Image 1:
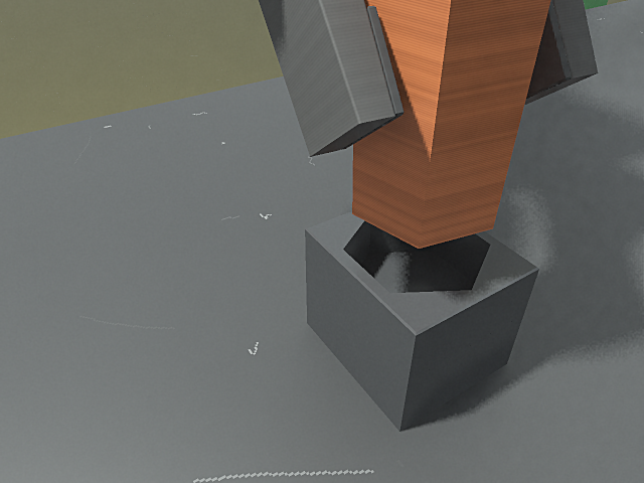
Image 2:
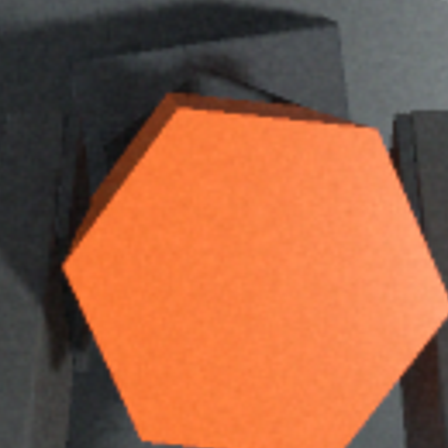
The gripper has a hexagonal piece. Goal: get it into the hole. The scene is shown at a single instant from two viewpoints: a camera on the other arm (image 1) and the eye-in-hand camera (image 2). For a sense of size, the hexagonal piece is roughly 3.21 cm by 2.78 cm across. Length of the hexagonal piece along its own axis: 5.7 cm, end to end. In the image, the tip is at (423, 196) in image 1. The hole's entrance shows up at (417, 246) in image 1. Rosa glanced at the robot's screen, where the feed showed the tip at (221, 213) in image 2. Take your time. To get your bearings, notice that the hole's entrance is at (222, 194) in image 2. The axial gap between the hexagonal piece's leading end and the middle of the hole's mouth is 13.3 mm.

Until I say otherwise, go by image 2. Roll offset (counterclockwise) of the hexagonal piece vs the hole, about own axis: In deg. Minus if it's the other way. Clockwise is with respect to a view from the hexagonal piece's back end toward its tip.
16
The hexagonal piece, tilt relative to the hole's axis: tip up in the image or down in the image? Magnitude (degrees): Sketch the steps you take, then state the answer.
Tip at (221, 213)
50 mm back along its center line: (251, 275)
If it were straight, that would be at (214, 308)
The difference has a component of 33.6 px up in the image
At about 11.24 px/mm, that's 33.6 / 11.24 = 3.0 mm
Its back end leans asin(3.0 / 50) = 3° that way, so its tip points down in the image
Answer: Down, 3°
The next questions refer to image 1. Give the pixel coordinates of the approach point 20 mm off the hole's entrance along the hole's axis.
(428, 169)
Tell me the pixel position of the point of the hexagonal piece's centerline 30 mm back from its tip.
(441, 58)
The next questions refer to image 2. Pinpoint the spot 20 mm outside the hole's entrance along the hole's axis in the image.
(220, 220)
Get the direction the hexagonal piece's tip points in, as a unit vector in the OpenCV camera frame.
[0.03, -0.13, 0.99]
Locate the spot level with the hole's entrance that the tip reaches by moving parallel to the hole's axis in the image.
(222, 196)
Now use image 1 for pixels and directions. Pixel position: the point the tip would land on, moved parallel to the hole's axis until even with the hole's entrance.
(416, 246)
